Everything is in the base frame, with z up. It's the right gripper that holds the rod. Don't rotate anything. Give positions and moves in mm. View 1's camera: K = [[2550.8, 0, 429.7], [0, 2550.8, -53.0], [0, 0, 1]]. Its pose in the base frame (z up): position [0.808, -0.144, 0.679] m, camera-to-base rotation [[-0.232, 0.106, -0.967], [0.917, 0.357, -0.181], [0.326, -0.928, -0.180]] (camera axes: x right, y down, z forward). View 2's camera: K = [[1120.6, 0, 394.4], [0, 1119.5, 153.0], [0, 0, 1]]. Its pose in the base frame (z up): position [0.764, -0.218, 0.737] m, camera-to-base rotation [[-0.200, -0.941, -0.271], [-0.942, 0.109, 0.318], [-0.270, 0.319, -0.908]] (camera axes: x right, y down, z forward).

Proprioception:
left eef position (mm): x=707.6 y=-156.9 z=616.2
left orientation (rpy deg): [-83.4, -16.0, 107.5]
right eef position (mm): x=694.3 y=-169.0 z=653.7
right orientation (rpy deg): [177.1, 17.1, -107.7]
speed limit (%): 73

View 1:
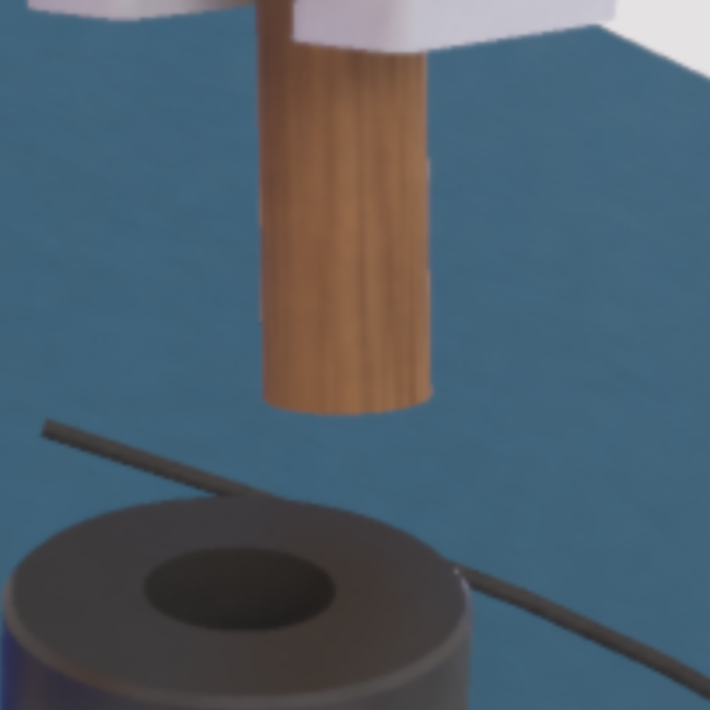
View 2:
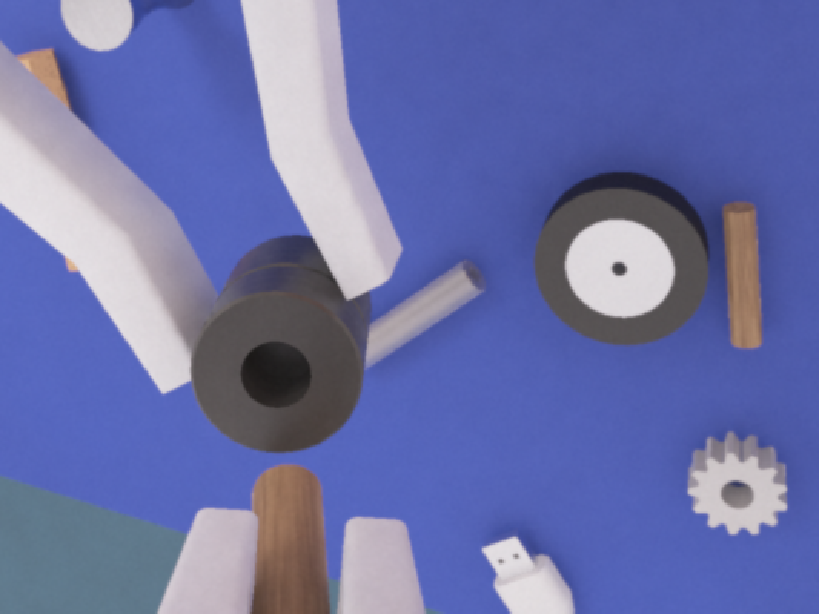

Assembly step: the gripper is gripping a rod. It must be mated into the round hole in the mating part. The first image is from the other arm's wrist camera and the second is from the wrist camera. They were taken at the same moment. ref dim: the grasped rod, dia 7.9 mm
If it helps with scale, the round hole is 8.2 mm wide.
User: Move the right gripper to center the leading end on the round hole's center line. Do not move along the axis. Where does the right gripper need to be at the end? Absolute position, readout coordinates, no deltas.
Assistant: x=706.9 y=-169.8 z=652.6
